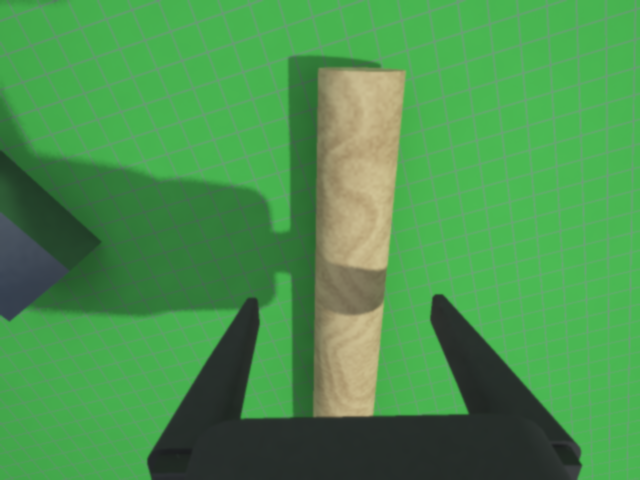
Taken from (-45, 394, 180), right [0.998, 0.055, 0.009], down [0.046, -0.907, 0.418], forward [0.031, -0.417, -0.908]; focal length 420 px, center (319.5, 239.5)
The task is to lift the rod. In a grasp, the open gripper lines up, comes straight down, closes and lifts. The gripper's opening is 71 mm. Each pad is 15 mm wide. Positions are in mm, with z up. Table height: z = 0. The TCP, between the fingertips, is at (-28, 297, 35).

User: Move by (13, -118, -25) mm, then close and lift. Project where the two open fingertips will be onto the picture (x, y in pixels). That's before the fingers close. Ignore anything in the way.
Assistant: (287, 455) and (409, 453)

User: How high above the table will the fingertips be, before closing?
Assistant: 9 mm

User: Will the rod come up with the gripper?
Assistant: Yes.
